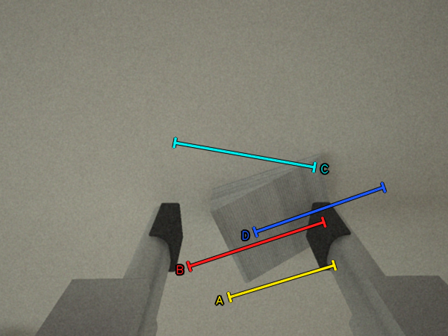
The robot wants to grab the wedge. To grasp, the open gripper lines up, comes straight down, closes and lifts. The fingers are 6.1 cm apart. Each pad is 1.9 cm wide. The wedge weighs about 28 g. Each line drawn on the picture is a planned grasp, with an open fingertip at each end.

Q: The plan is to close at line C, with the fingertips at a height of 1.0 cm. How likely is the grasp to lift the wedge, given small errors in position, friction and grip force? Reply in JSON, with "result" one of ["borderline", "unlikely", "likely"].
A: {"result": "unlikely"}
